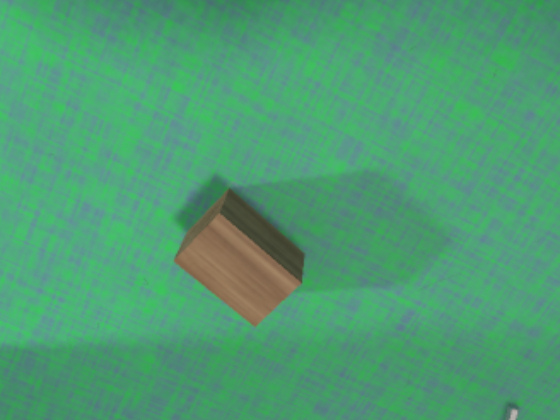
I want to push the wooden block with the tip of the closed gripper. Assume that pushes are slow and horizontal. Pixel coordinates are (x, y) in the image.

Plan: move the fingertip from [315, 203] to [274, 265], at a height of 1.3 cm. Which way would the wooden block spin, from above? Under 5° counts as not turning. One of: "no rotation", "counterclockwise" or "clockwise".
clockwise
